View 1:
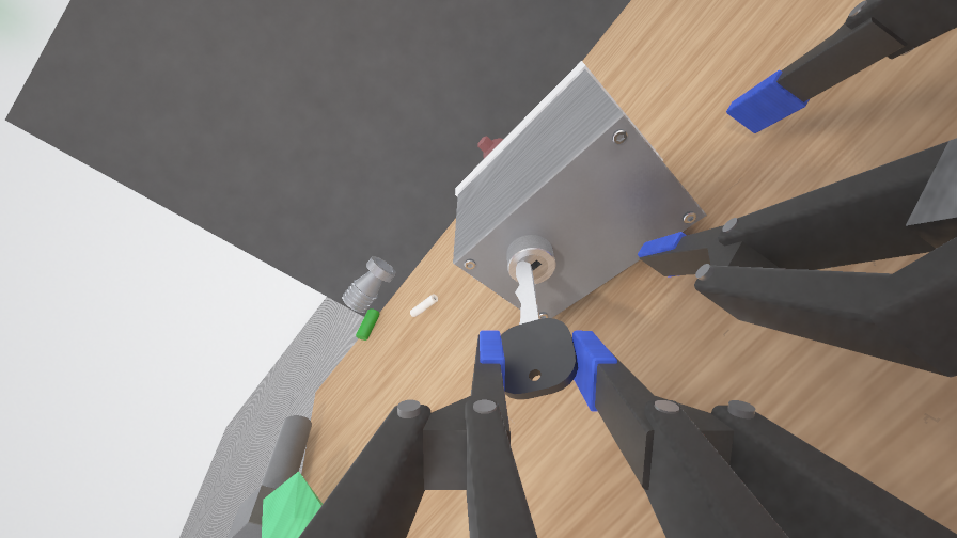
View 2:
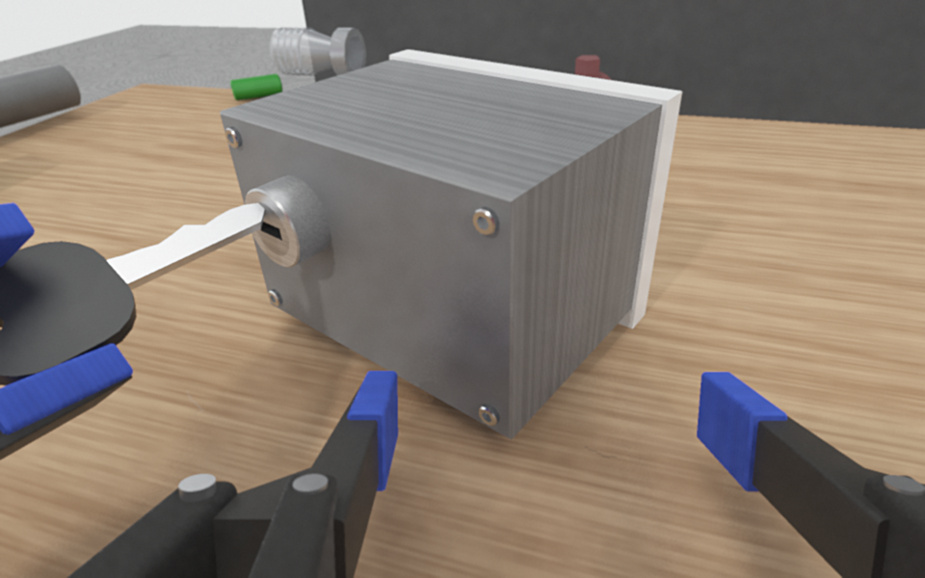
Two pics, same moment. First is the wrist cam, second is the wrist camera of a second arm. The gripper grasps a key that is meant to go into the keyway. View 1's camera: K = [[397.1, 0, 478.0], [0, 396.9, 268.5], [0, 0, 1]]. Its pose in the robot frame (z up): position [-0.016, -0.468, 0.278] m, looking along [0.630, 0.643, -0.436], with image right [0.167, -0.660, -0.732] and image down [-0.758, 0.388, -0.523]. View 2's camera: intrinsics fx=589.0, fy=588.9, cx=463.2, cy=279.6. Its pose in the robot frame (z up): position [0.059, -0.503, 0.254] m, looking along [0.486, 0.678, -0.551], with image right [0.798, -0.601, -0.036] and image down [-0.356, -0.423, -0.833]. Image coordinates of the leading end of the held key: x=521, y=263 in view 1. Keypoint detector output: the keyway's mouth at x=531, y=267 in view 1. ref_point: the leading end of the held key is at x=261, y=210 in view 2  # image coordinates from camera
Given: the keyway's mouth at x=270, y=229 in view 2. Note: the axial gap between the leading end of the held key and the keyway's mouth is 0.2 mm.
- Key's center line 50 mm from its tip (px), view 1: x=534, y=363
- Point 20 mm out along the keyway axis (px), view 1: x=537, y=300
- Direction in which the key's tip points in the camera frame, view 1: [0.00, -0.65, 0.76]
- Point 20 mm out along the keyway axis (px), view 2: x=193, y=266
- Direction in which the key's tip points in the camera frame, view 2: [0.63, -0.46, 0.62]
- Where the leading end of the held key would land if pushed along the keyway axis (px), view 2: x=261, y=209
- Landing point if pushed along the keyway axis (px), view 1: x=521, y=263
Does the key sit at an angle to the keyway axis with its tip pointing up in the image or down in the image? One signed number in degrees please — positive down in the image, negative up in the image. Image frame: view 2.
0
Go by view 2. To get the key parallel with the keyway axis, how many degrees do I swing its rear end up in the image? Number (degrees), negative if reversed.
0
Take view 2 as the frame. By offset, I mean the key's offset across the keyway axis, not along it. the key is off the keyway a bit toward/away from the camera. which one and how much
toward, 1 mm
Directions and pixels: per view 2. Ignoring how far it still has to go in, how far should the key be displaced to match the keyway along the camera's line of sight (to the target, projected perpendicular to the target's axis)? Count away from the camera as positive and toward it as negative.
+1 mm
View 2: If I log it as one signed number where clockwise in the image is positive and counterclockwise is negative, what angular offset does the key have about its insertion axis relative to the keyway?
24°
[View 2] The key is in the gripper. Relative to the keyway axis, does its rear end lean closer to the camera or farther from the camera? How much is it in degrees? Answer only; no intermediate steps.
Farther, 1°
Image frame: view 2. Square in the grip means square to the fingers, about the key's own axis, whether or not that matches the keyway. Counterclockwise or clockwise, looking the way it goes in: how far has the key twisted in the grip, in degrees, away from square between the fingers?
counterclockwise, 24 degrees
